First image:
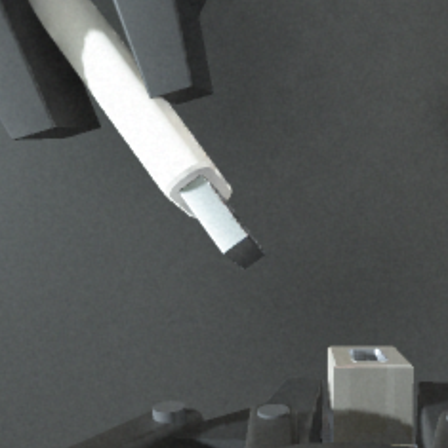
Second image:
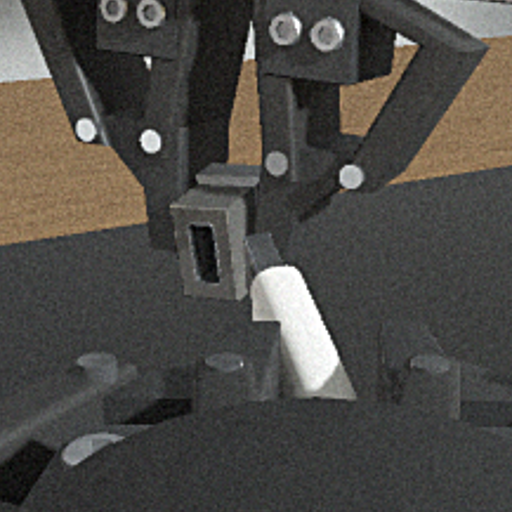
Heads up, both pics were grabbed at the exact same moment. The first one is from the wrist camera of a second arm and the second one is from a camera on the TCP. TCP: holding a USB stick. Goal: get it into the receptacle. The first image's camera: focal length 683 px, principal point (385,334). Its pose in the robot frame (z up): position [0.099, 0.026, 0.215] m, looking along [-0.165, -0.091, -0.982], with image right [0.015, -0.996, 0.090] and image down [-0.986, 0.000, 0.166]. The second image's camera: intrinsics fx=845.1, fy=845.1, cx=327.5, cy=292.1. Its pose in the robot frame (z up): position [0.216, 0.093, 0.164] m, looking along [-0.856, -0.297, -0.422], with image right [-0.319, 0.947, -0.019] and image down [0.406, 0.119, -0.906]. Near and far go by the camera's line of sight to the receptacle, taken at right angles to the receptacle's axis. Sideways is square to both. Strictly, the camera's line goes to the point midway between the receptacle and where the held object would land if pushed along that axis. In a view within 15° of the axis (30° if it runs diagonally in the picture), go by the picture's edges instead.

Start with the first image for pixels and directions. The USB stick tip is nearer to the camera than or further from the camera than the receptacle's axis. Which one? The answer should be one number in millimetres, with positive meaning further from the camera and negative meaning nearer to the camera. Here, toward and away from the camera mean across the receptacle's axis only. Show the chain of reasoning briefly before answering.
The first image: tip at (246,254), receptacle at (367,354)
The second image: tip at (257,260), receptacle at (204,254)
Let g be the gap along the axis, d the offset away from the first image's camera, and s the offset to the right in the first image
s ≈ -19.4 mm
In the first image it looks 15.3 mm out along the axis: 0.99 g + 0.16 d + 0.01 s = 15.3
In the second image it looks 6.8 mm across the axis (down is positive): 0.75 d - 0.67 s = 6.8
Solving: g = 17.0 mm, d = -8.3 mm
Answer: -8.3

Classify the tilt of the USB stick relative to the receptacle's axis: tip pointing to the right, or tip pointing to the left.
right

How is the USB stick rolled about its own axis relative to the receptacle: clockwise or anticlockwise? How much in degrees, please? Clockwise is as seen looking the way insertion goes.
clockwise, 6 degrees

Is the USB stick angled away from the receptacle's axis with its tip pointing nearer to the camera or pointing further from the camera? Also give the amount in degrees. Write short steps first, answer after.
If it were straight, the USB stick would be seen about 89° from end-on
It's seen about 108° from end-on
Its rear end leans 108 - 89 = 19° further from the camera, so its tip points nearer to the camera
Answer: nearer, 19 degrees

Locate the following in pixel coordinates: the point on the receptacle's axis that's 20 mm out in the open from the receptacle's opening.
(368,237)

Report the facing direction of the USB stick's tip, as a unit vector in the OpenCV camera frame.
[0.59, 0.80, -0.11]

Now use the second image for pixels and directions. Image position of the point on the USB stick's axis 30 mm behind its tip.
(308,385)

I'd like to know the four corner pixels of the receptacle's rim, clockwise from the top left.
(188,224), (212,225), (220,283), (197,281)

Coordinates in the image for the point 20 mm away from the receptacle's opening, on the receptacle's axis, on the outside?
(155,298)

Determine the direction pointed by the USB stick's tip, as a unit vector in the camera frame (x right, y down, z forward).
[-0.31, -0.64, 0.70]

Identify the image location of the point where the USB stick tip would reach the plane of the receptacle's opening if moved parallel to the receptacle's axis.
(292,224)

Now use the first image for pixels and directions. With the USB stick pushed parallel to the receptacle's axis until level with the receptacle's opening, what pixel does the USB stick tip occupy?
(248,363)

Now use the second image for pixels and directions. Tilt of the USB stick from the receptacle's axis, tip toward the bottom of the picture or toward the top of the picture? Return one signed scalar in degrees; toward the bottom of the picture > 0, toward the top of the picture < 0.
-37

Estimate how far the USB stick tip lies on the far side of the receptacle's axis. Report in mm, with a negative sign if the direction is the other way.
-19.7

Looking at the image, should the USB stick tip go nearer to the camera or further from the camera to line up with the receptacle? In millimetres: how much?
further, 19.7 mm
